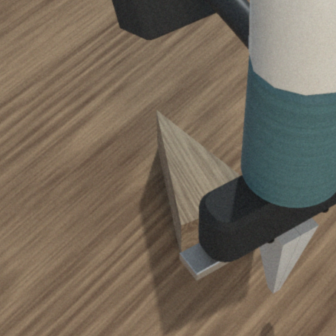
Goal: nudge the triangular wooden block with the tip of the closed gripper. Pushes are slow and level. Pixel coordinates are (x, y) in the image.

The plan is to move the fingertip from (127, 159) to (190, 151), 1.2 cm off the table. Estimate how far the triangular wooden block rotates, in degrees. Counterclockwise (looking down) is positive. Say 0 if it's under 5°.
-28
